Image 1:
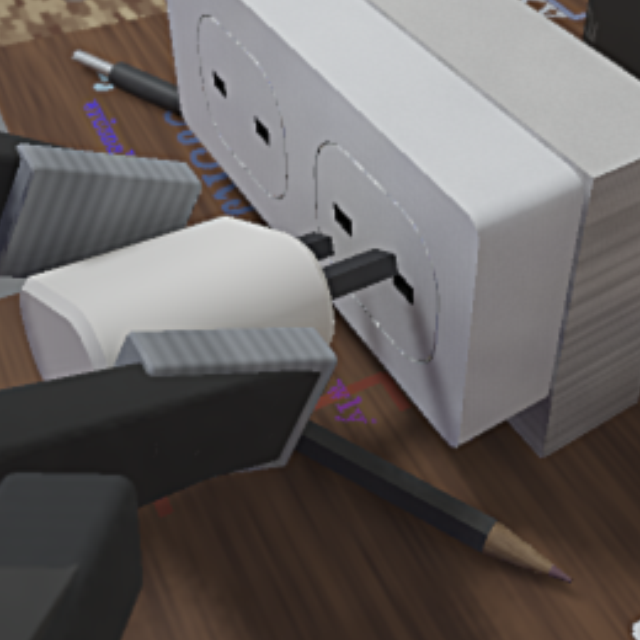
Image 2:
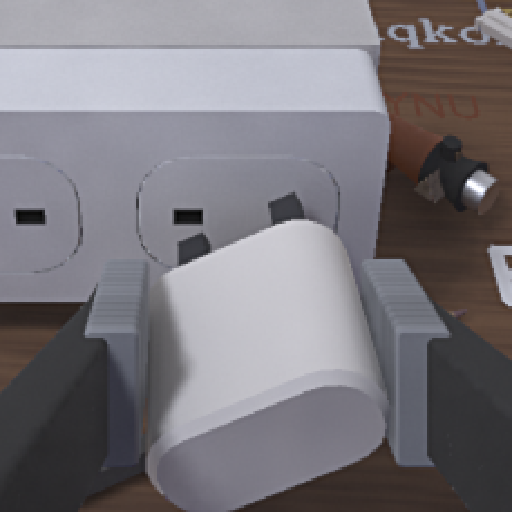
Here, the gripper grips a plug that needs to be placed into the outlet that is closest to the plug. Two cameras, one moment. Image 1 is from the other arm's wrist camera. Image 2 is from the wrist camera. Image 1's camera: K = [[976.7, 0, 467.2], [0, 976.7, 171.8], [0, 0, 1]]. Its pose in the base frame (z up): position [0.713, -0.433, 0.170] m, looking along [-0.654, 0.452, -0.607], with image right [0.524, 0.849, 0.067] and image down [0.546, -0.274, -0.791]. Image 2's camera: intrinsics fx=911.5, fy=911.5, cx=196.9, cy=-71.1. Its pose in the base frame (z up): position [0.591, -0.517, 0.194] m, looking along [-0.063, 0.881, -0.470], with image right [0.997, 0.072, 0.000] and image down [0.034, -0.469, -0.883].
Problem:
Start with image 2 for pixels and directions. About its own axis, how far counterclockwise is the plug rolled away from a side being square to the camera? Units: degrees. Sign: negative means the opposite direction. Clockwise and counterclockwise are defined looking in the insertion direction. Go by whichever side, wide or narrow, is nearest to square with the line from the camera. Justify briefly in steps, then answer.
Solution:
Across its tip, its midline runs from (181, 247) to (297, 196)
Square to the camera, that would run from (174, 231) to (303, 213)
So it's rolled about 20° counterclockwise
Answer: 20

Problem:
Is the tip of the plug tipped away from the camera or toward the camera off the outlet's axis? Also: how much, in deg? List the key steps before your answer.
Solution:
If it were straight, the plug would be seen about 46° from end-on
It's seen about 40° from end-on
Its back end leans 46 - 40 = 6° toward the camera, so its tip points away from the camera
Answer: away, 6°

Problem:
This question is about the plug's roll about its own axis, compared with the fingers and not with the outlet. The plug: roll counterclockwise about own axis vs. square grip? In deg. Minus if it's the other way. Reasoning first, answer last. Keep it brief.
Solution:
Across its tip, its midline runs from (181, 247) to (297, 196)
Square in the fingers, that would run from (174, 224) to (303, 220)
So it's rolled about 27° counterclockwise
Answer: 27

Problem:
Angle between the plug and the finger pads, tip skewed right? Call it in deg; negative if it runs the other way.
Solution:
-3

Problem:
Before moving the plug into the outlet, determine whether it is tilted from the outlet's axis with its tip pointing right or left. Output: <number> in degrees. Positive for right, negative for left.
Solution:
-3

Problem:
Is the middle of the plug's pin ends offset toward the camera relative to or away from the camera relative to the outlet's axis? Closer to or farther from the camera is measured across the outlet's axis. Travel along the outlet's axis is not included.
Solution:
toward

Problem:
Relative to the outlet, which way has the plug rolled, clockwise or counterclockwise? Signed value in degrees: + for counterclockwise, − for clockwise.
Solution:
27

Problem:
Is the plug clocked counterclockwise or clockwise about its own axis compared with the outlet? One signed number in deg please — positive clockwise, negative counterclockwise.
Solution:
-27
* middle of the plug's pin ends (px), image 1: (355, 251)
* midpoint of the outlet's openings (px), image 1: (371, 252)
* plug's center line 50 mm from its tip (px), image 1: (90, 347)
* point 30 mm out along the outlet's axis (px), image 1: (225, 312)
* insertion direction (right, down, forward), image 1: [0.81, -0.31, 0.50]
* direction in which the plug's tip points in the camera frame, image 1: [0.77, -0.26, 0.58]
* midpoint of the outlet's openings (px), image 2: (237, 216)
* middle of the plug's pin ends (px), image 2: (239, 222)
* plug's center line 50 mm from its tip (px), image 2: (266, 425)
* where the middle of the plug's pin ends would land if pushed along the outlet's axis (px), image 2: (238, 210)
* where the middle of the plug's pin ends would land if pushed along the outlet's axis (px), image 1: (372, 244)

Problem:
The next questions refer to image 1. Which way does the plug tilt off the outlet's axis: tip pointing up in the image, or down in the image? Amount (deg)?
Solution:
down, 2°

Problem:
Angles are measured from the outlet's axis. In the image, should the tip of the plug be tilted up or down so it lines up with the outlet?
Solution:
up
